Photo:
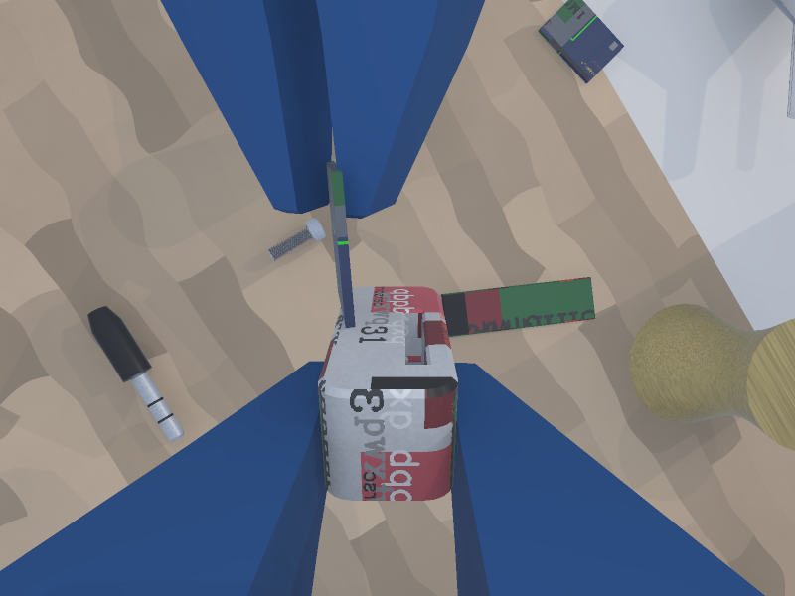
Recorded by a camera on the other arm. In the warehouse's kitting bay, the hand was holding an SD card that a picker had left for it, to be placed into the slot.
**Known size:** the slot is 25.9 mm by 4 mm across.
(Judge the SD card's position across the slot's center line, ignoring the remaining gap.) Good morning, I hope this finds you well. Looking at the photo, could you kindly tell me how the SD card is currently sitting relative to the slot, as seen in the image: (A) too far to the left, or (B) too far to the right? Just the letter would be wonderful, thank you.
A

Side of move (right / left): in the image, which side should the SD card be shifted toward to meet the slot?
Right

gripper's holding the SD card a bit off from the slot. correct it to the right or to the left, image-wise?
to the right

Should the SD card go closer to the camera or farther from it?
Closer

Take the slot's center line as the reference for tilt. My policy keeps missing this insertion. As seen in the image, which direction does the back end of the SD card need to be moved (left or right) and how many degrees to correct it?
Right, 3 degrees

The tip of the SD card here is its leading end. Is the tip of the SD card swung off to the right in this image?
Yes.

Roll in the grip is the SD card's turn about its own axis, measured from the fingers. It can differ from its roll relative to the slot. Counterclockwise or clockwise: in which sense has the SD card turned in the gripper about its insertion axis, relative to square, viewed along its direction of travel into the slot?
Counterclockwise

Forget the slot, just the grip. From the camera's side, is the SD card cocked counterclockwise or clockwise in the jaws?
counterclockwise

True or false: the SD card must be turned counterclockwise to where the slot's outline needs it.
False

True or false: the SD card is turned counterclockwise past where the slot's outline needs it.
True

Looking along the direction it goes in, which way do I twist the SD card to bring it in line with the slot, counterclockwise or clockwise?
Twist it 10° clockwise.
